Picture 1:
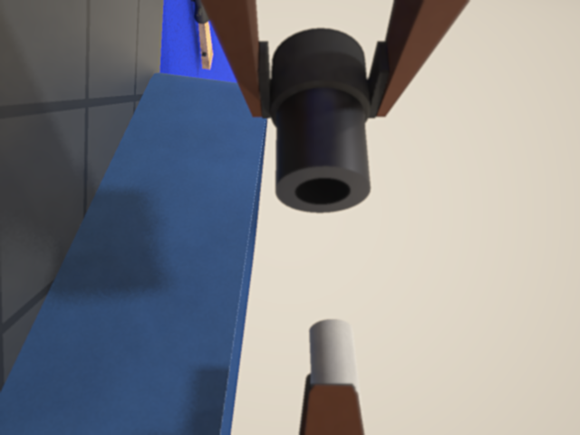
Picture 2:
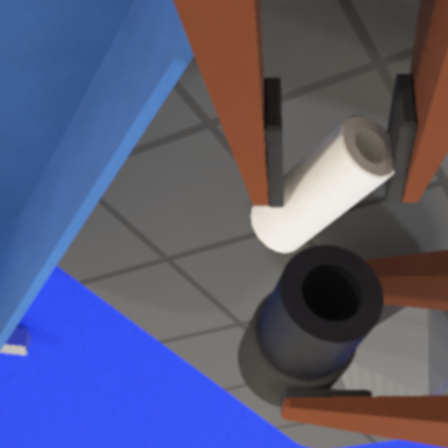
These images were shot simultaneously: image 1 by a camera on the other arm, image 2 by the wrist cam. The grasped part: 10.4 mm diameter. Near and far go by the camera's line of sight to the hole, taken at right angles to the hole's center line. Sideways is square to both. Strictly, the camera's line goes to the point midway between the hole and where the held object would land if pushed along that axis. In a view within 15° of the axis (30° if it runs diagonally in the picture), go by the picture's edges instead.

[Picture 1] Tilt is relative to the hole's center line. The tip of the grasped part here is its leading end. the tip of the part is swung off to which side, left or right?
left
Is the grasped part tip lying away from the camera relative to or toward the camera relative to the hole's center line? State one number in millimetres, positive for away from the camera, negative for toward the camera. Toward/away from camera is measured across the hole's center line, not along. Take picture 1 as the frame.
18
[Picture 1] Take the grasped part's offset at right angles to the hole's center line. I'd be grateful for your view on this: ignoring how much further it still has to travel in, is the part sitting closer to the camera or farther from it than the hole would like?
farther
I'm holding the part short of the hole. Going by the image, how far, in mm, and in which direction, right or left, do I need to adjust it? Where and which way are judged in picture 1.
1 mm, left
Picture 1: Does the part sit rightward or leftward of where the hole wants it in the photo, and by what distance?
Rightward, 1 mm
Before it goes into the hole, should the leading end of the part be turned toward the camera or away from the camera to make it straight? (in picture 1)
toward
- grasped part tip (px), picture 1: [330, 330]
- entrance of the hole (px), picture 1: [322, 191]
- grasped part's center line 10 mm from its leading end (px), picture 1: [333, 370]
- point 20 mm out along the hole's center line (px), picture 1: [325, 274]
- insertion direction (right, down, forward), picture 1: [0.00, -0.89, 0.45]
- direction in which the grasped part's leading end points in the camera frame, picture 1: [-0.01, -0.70, 0.71]
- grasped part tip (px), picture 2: [278, 224]
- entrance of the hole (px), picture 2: [332, 292]
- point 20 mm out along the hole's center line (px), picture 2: [363, 245]
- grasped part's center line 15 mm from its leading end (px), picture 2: [328, 181]
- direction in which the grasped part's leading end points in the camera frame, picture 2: [-0.52, 0.32, 0.79]
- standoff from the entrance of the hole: 28 mm
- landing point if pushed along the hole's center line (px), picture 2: [246, 294]
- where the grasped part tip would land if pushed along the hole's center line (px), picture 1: [326, 224]
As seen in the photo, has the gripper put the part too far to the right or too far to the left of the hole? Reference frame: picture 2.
It has put it too far to the left.
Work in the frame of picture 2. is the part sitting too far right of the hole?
no
